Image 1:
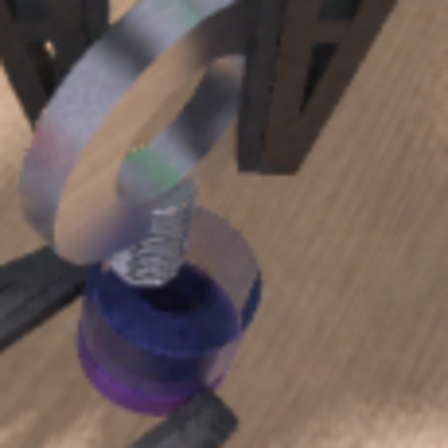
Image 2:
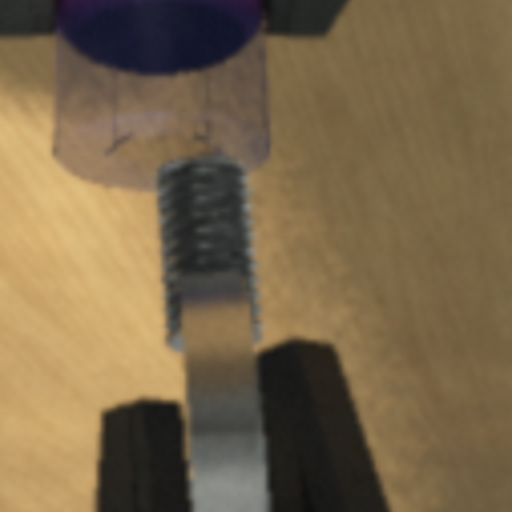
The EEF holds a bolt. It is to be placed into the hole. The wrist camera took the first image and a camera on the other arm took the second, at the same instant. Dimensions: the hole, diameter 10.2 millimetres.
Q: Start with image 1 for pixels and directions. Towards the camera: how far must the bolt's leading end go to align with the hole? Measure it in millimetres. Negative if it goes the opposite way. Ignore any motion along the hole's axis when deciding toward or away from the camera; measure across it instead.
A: 0
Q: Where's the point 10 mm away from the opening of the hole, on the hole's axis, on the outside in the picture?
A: (188, 238)
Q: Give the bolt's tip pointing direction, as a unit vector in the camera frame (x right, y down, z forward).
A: [-0.05, 0.60, 0.80]
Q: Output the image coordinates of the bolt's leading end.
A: (145, 254)
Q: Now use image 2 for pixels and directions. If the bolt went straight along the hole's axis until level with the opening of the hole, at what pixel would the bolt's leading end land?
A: (200, 148)
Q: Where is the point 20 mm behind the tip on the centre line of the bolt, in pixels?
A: (215, 356)
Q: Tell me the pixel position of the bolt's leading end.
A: (201, 171)
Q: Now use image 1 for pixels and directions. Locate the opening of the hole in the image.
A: (176, 275)
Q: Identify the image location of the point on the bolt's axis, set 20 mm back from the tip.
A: (157, 171)
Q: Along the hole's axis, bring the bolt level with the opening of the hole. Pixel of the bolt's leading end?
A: (142, 264)
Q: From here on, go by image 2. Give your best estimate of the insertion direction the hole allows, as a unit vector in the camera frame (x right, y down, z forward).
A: [0.00, -0.87, 0.49]
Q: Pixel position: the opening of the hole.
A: (162, 157)
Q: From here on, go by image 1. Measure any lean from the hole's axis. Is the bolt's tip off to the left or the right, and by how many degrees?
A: The right, 3°
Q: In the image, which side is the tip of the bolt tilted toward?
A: Right
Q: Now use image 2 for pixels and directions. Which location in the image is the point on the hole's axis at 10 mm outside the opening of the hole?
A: (163, 246)
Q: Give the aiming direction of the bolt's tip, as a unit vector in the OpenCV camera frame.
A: [-0.04, -0.85, 0.53]
